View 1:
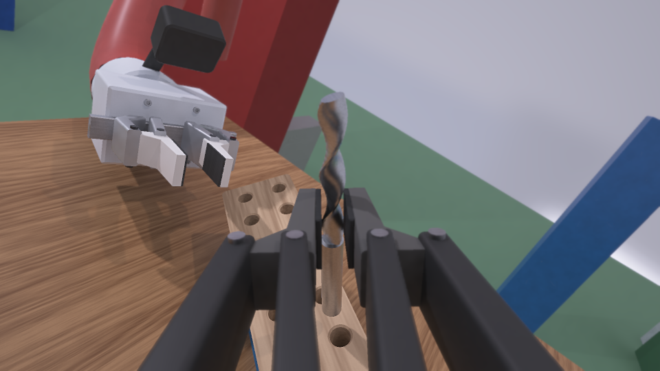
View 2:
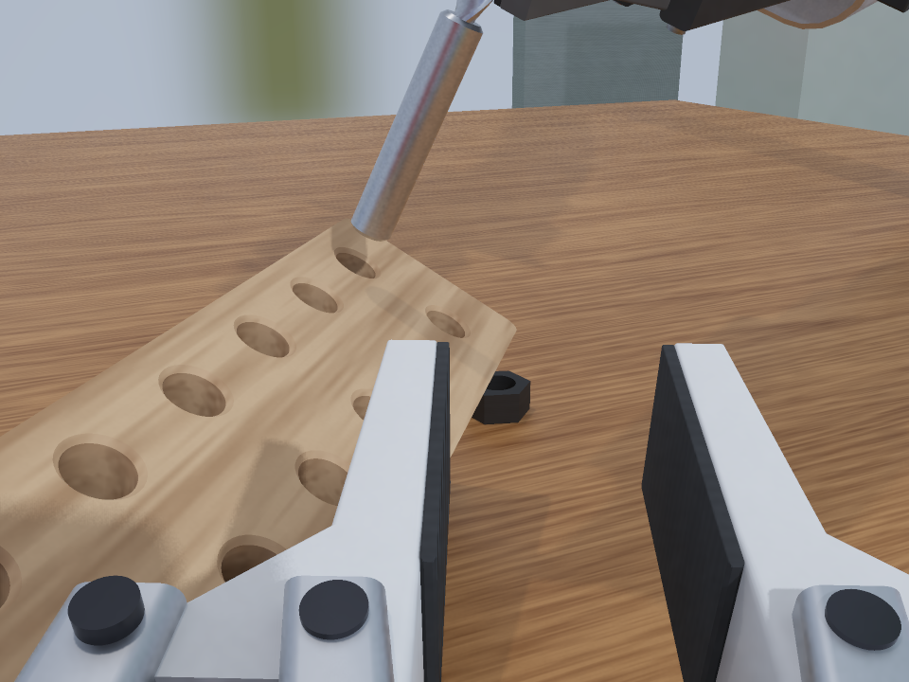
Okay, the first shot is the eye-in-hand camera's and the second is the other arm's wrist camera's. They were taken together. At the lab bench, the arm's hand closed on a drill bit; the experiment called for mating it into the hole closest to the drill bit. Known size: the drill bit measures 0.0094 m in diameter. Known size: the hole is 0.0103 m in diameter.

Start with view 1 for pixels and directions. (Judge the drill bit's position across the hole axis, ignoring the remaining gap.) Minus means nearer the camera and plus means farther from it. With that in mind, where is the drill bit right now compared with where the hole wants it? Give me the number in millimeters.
+8 mm

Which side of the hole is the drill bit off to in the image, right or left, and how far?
Left, 2 mm

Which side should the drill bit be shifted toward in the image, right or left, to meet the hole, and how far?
Right, 2 mm

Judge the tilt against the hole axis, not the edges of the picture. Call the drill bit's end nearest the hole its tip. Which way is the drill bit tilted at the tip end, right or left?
Left

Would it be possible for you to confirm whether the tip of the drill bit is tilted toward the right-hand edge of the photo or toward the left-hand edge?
It is tilted toward the left-hand edge.

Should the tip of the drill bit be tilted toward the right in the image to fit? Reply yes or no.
yes
